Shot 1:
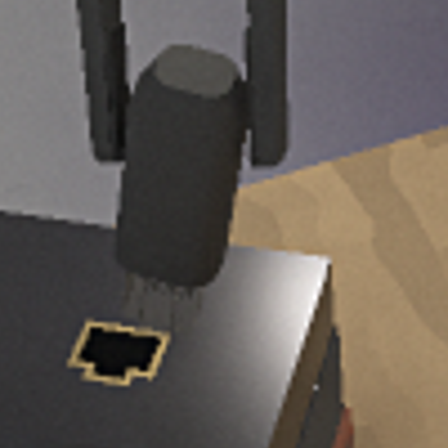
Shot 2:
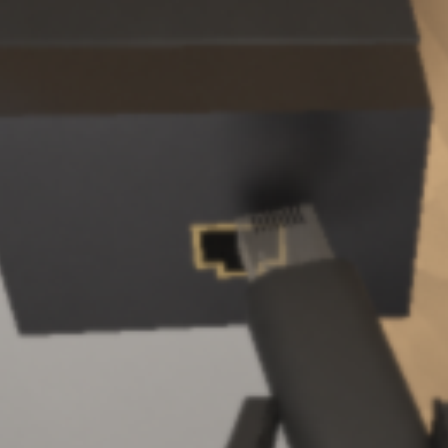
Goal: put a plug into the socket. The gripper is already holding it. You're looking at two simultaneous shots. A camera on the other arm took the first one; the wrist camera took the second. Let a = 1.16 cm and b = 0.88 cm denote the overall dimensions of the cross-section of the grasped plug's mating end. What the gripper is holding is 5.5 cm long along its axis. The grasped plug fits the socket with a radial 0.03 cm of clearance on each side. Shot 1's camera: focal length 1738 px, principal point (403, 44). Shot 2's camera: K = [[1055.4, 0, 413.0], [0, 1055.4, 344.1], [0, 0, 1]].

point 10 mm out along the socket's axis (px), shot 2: (241, 291)
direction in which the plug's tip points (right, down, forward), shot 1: [-0.18, 0.73, 0.66]
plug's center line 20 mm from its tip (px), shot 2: (310, 319)
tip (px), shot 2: (274, 226)
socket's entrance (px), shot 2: (239, 245)
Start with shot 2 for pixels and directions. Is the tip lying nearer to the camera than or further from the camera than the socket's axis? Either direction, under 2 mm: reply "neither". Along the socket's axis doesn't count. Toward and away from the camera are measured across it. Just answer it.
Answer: nearer
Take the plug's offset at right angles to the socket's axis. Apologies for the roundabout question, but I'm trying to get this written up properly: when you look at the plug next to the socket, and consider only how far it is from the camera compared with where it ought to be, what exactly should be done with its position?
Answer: Move it farther from the camera
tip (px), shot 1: (162, 310)
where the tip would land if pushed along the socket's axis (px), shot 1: (164, 323)
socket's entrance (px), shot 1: (119, 349)
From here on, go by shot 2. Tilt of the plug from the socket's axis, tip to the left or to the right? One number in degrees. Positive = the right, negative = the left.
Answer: -12
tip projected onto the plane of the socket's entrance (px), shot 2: (273, 213)
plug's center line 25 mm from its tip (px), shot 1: (176, 208)
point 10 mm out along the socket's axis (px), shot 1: (111, 307)
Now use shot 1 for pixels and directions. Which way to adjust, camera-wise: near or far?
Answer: Near.
